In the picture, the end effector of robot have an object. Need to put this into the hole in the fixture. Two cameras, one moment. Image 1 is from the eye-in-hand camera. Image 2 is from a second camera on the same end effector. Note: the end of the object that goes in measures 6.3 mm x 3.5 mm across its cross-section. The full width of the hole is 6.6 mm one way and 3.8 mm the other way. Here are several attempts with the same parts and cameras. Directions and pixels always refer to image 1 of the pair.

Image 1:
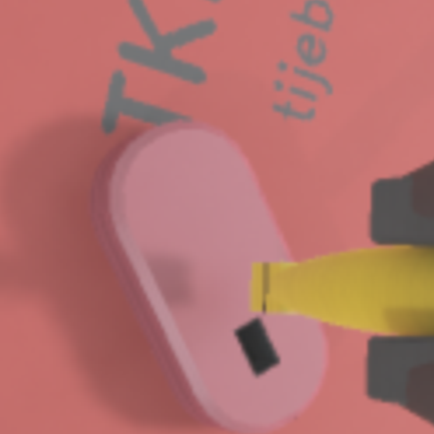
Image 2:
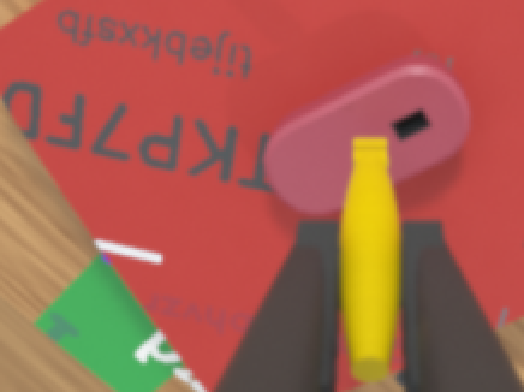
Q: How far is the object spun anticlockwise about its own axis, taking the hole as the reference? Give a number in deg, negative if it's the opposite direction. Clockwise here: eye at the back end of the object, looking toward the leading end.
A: -28

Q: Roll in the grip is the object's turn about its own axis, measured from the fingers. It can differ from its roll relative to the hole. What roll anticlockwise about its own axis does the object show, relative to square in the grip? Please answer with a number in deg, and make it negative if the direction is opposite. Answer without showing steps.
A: 0

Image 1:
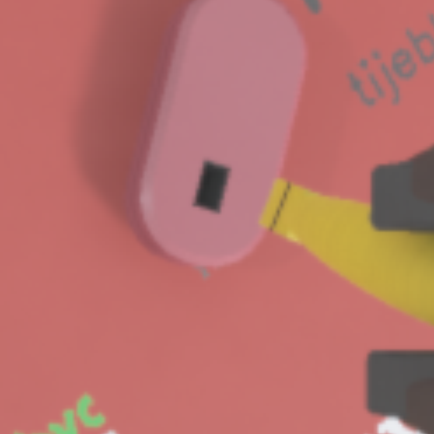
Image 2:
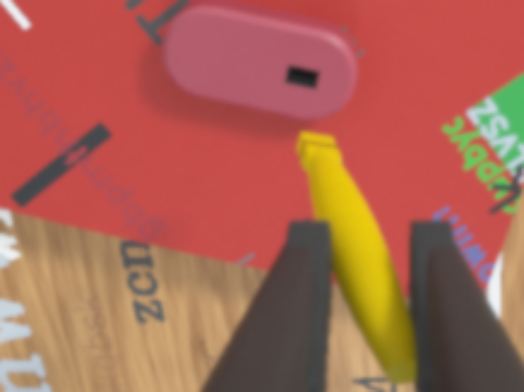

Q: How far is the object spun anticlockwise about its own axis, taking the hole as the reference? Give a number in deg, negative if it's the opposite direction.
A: -3

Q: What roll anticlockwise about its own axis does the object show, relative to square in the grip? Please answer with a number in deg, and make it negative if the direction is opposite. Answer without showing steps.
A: -17

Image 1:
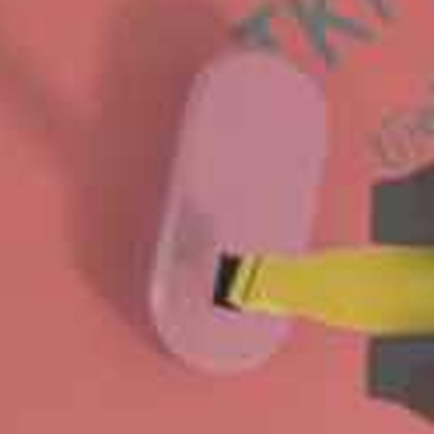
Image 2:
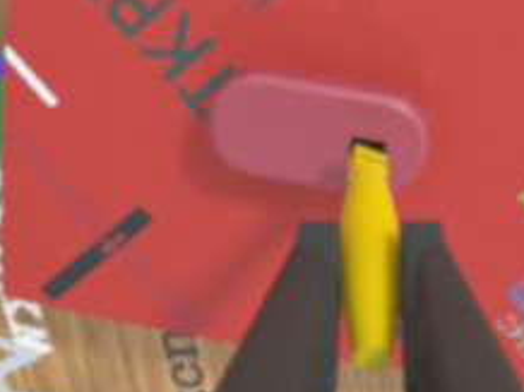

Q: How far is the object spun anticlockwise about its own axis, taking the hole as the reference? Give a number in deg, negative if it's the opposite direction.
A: -11

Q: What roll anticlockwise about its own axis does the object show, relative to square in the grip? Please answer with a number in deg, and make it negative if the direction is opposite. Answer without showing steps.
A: -21

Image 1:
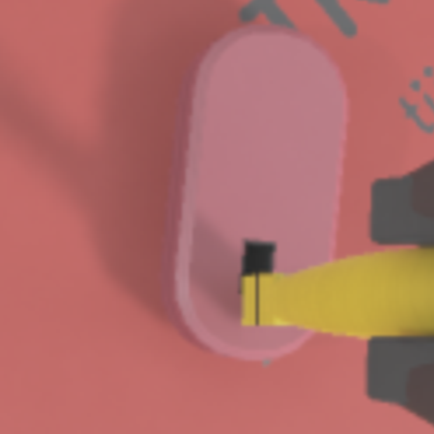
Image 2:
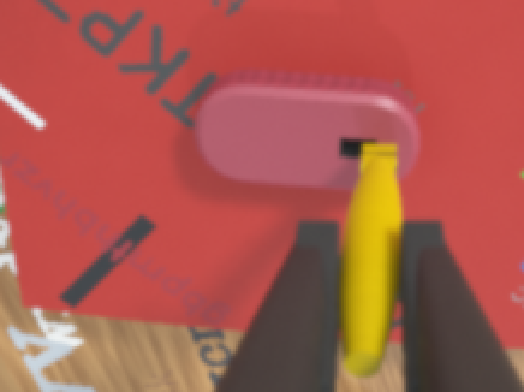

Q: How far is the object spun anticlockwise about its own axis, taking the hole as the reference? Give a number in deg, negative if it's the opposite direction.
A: 5

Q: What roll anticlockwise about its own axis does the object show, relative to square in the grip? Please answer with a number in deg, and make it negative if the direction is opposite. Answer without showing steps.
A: 0

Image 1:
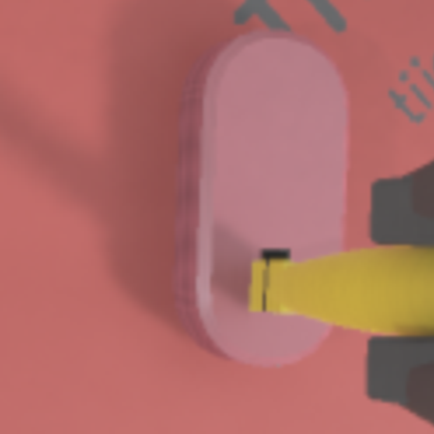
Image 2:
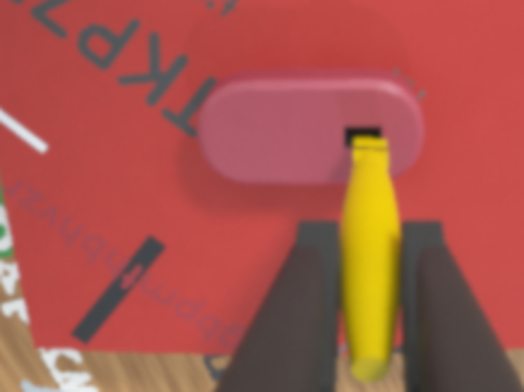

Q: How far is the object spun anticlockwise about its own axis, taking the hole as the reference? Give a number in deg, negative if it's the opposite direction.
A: -3

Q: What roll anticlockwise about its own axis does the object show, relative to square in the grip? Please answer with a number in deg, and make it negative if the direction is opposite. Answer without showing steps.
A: -3
